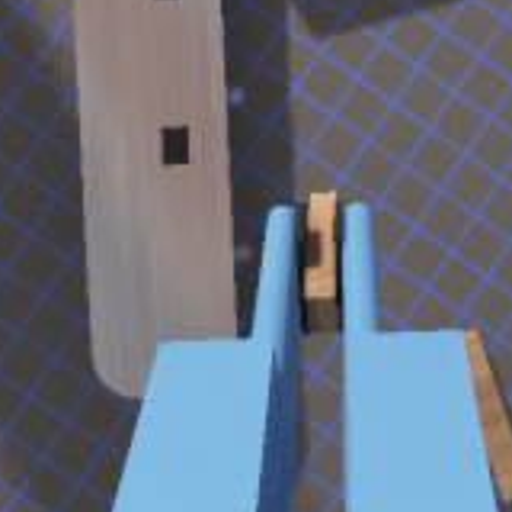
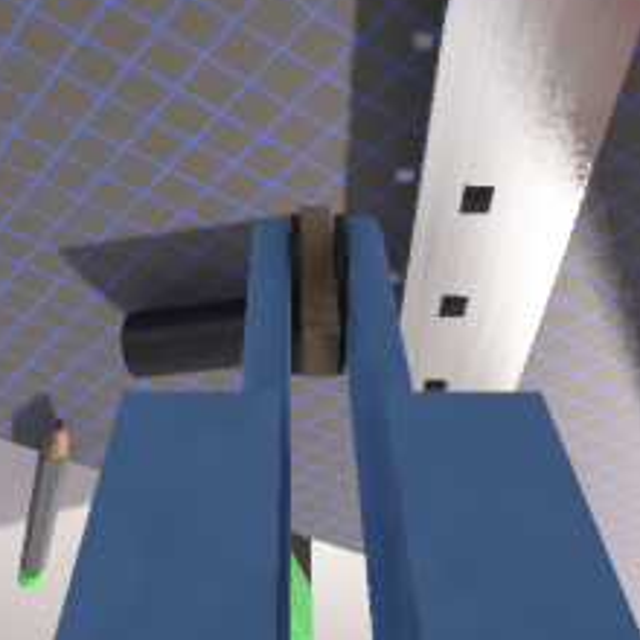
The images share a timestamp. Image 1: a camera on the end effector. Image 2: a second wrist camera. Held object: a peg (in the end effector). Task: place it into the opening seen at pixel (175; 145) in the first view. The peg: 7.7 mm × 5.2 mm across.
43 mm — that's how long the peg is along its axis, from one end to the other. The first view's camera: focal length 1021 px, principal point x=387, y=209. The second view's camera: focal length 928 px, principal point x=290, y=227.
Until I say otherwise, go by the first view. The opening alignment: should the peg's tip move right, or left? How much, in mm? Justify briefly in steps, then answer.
Tip at x=323, y=208, opening at x=175, y=145
Gap along the axis ≈ 20.3 mm
Pushed straight in, it lands at x=324, y=206
Its miss has a component of 149.1 px right
Scale that way ≈ 4.35 px/mm
Offset = 149.1 / 4.35 = 34.3 mm
Answer: 34.3 mm left
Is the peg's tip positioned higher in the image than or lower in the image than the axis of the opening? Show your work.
Tip at x=323, y=208, opening at x=175, y=145
Gap along the axis ≈ 20.3 mm
Pushed straight in, it lands at x=324, y=206
Its miss has a component of 60.5 px down in the image
Scale that way ≈ 4.36 px/mm
Offset = 60.5 / 4.36 = 13.9 mm
Answer: Lower
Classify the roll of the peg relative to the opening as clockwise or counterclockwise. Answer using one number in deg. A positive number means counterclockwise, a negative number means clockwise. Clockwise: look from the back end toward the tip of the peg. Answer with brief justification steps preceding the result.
Across its tip, its midline runs from x=311, y=209 to x=336, y=208
Matched to the opening, that would run from x=311, y=209 to x=336, y=208
So it's rolled about 0°
Answer: 0
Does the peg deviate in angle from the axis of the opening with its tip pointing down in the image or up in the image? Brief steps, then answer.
Tip at x=323, y=208
30 mm back along its center line: x=321, y=279
If it were straight, that would be at x=323, y=212
The difference has a component of 67.4 px down in the image
At about 5.45 px/mm, that's 67.4 / 5.45 = 12.4 mm
Its back end leans asin(12.4 / 30) = 24° that way, so its tip points up in the image
Answer: Up
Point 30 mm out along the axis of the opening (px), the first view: x=152, y=140
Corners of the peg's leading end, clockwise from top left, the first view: x=310, y=192, x=335, y=191, x=337, y=224, x=312, y=225
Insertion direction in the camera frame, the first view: [-0.06, -0.03, 1.00]
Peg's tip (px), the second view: x=313, y=223
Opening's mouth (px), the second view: x=476, y=199
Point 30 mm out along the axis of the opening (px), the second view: x=493, y=320
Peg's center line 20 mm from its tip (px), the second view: x=316, y=276
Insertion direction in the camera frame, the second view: [0.03, -0.76, 0.64]
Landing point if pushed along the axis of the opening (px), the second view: x=314, y=144
